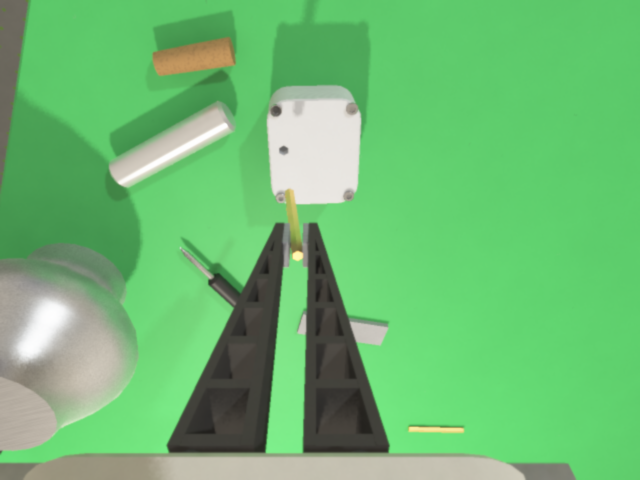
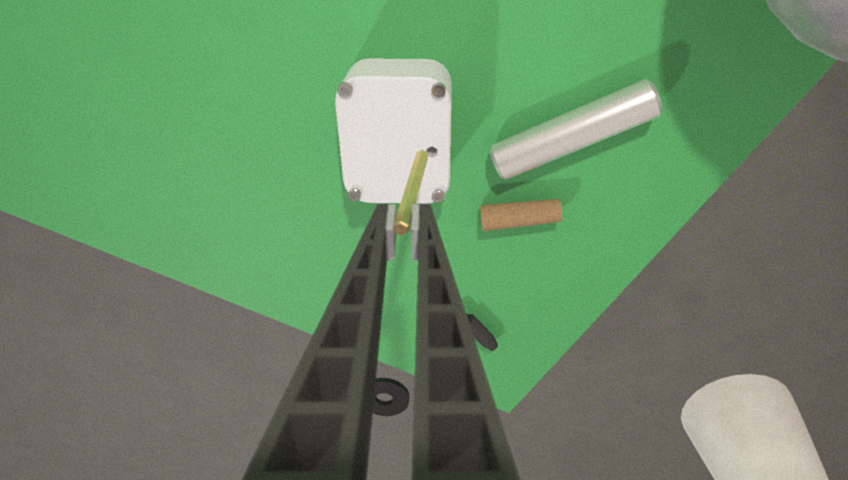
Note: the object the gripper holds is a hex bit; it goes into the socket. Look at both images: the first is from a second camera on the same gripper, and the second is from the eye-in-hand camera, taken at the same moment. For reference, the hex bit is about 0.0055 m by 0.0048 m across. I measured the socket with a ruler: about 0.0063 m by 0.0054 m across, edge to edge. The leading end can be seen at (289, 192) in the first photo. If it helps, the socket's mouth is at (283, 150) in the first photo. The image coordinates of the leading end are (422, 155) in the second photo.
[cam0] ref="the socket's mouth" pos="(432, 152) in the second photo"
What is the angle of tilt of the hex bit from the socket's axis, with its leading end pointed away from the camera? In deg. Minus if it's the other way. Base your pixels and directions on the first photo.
0

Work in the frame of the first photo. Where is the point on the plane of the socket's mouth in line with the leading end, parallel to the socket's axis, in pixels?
(289, 169)

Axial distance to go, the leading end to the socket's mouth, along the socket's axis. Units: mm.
30.0 mm

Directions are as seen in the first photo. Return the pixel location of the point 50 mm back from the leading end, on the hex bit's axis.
(296, 243)

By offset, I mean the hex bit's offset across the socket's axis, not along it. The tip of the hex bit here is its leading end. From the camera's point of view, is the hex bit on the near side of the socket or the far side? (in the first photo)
The far side.

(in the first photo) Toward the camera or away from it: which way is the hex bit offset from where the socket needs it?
Away

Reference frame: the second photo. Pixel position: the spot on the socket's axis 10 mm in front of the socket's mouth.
(431, 161)

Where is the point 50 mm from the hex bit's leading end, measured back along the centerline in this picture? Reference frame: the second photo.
(404, 214)

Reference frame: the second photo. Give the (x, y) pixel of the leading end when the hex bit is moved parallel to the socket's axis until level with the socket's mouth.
(425, 127)

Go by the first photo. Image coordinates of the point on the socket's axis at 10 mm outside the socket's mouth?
(283, 157)

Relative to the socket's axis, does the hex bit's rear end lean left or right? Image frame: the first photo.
Right

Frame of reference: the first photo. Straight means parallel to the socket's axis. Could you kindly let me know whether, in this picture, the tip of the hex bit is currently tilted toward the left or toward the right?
The tip is tilted toward the left.

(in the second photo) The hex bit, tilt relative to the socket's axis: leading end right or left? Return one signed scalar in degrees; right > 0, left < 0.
4

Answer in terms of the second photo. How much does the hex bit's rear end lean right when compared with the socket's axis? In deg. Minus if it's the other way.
-4
